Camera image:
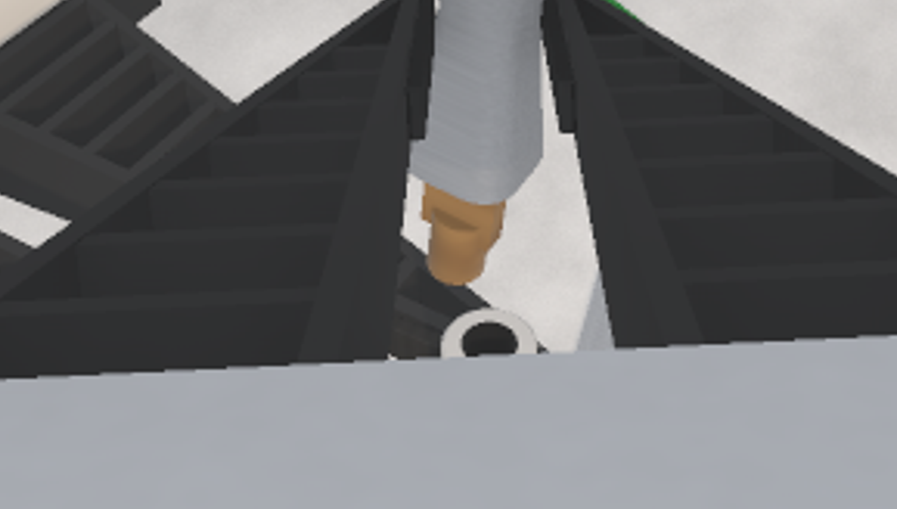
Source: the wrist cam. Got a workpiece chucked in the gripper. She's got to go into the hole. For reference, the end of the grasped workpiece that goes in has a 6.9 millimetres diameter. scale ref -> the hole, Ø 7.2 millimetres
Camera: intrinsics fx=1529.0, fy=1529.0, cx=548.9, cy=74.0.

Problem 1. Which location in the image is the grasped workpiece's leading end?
(455, 263)
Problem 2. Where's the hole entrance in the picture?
(489, 343)
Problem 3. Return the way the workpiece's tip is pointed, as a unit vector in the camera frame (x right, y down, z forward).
[-0.13, 0.75, 0.65]
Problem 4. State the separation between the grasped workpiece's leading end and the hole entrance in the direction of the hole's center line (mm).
15.6 mm
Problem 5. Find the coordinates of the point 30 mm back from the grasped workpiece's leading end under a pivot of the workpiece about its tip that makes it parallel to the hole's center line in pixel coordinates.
(456, 68)
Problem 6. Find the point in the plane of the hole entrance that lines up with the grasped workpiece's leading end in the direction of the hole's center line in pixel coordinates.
(455, 349)
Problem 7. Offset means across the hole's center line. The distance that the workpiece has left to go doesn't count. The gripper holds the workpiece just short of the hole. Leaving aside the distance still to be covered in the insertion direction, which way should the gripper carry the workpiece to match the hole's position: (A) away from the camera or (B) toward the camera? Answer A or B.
A
